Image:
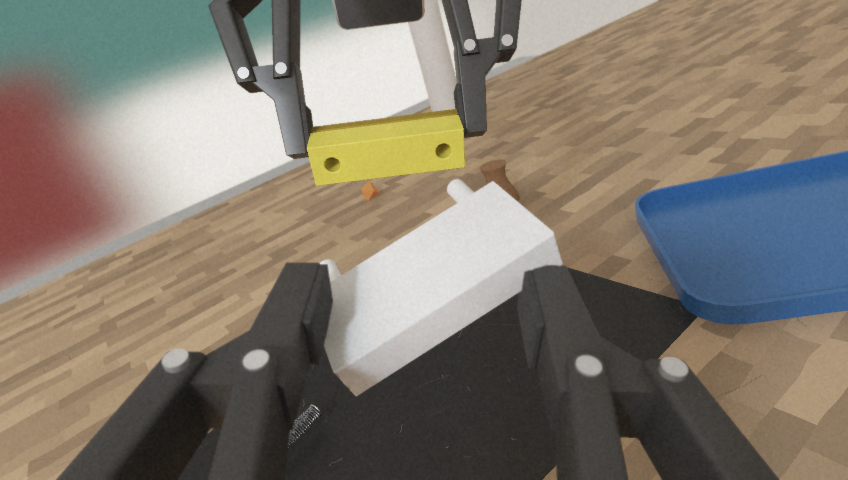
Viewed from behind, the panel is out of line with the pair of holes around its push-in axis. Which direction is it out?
Counterclockwise
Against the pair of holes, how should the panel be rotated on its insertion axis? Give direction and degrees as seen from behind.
Clockwise 18°
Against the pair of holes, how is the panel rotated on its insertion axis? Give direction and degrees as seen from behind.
Anticlockwise 18°
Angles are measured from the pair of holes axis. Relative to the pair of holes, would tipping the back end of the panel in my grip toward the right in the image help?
No
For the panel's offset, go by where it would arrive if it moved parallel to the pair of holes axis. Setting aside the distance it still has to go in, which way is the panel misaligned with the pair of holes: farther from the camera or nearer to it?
Nearer
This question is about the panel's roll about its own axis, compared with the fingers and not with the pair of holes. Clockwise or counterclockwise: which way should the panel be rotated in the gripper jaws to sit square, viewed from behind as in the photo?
Clockwise
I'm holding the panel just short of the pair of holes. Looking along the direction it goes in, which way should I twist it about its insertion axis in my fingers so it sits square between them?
Clockwise
